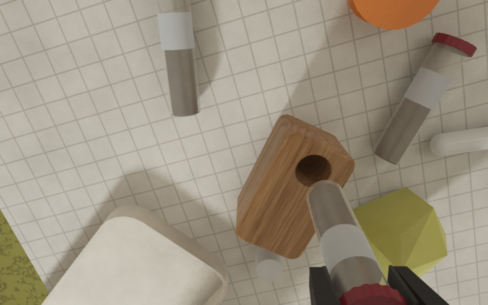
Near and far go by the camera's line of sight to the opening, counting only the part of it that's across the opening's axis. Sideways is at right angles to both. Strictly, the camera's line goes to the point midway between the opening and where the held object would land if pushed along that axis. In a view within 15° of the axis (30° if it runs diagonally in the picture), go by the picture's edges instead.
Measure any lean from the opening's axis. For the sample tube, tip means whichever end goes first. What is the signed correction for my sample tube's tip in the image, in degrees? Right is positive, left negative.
-2°
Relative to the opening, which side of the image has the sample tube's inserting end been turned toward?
Right
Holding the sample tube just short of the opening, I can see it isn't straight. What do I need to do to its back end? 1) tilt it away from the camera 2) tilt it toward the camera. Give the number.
2
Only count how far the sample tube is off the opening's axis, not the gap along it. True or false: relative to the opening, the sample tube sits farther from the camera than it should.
True
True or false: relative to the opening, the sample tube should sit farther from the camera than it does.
False
